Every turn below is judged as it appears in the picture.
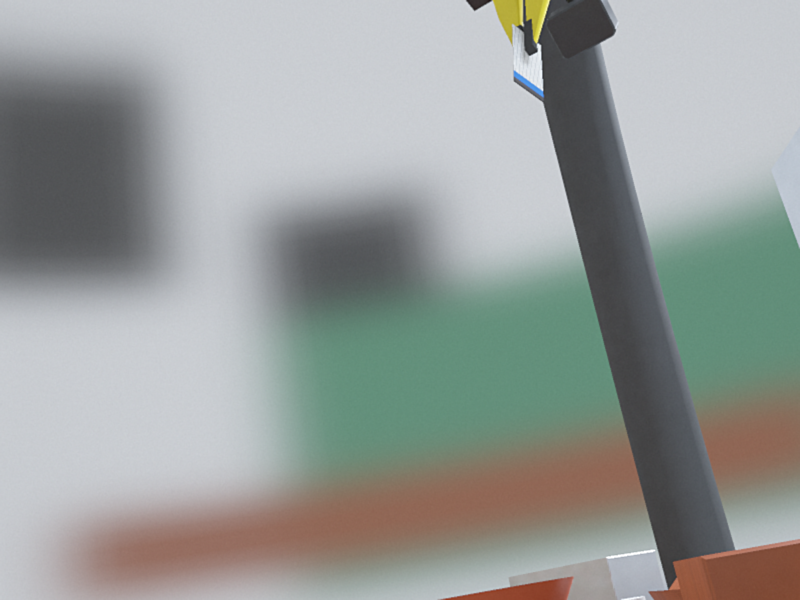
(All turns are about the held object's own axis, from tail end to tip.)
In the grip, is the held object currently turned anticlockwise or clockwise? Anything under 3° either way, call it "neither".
anticlockwise
